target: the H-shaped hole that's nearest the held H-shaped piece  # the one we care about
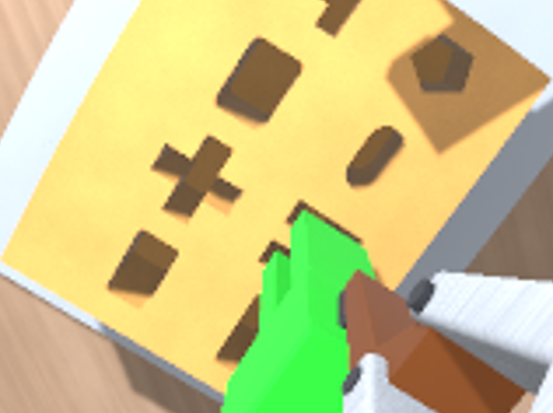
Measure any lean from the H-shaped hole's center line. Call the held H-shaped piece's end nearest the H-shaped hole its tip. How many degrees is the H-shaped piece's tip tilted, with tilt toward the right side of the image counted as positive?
-3°
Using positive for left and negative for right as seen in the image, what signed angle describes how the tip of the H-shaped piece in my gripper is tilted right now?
3°
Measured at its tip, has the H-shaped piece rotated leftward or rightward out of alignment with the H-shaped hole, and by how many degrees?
Leftward, 3°
